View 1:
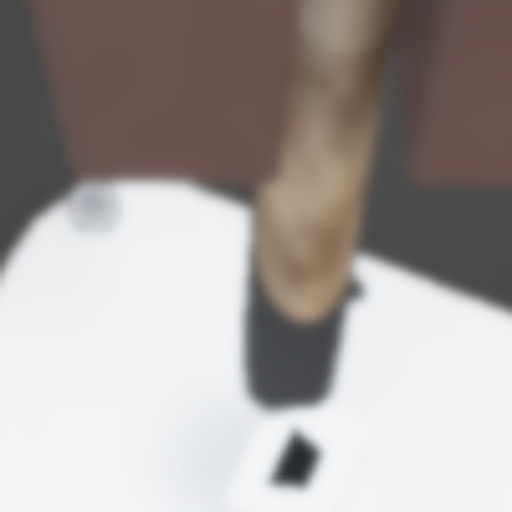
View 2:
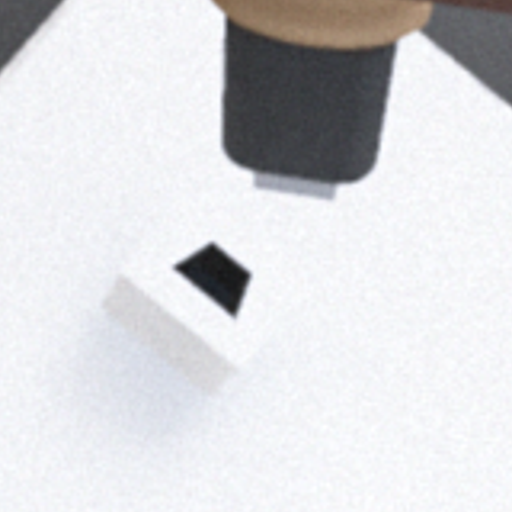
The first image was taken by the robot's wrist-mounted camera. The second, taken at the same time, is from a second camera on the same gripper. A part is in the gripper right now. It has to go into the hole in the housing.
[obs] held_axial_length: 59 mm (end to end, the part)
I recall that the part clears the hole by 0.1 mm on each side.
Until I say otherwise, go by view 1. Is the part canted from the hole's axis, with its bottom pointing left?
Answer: yes
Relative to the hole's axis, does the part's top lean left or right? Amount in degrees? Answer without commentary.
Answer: right, 7°
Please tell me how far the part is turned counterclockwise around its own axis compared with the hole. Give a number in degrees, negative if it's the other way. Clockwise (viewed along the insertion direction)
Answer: 26
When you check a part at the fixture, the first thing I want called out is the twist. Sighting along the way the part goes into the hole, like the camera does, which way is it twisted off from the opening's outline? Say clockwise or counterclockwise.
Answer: counterclockwise
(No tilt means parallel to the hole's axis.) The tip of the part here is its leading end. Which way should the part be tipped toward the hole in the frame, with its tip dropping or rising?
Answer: rising
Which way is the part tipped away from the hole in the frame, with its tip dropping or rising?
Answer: dropping
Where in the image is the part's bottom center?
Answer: (282, 390)
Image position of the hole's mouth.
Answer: (297, 463)
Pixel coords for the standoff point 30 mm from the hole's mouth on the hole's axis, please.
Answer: (274, 349)
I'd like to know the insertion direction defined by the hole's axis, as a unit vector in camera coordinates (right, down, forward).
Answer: [0.13, 0.15, 0.98]
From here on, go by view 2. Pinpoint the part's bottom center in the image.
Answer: (297, 175)
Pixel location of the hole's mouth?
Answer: (218, 275)
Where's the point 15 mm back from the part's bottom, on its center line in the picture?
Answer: (312, 26)
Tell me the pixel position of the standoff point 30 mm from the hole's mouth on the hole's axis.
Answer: (343, 116)
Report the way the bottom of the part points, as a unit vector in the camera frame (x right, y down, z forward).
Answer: [0.00, 0.37, 0.93]
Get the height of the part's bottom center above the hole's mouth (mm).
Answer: 20.7 mm
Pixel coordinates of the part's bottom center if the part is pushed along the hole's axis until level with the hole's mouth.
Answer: (217, 276)
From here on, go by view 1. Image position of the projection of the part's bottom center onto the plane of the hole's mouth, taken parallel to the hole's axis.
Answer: (296, 463)
